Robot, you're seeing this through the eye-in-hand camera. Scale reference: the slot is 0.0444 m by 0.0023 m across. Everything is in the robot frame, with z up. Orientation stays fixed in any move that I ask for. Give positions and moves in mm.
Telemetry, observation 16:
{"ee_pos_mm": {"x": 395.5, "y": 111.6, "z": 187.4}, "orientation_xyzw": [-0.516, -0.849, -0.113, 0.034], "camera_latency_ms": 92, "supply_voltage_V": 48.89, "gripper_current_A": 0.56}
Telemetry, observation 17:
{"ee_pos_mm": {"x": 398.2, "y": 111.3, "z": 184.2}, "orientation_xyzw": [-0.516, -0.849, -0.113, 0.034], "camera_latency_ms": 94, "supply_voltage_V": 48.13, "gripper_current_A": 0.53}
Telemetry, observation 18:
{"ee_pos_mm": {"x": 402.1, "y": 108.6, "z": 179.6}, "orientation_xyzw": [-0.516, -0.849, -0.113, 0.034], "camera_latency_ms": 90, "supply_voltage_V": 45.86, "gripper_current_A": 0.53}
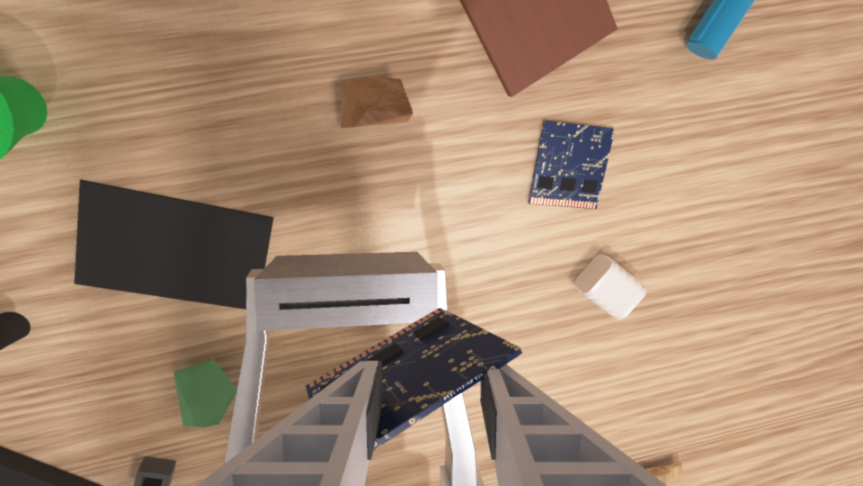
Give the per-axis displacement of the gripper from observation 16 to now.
{"x": 6.6, "y": -3.0, "z": -7.8}
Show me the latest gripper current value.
0.53 A
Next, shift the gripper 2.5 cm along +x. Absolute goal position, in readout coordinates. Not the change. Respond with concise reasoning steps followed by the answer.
Now at {"x": 402.1, "y": 108.6, "z": 179.6}
Move by {"x": 25.0, "y": 0.0, "z": 0.0}
x: 402.1 + 25.0 = 427.1
y: 108.6 + 0.0 = 108.6
z: 179.6 + 0.0 = 179.6
Answer: {"x": 427.1, "y": 108.6, "z": 179.6}
